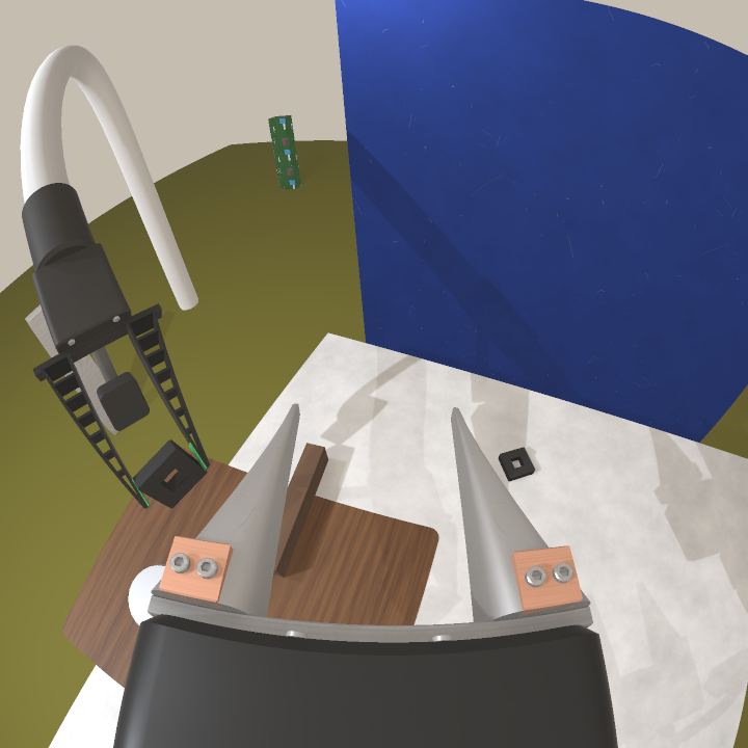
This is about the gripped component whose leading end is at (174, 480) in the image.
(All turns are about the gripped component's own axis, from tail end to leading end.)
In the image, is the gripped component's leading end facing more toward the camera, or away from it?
Toward
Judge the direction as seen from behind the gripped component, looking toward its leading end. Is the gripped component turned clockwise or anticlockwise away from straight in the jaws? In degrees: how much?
18 degrees clockwise
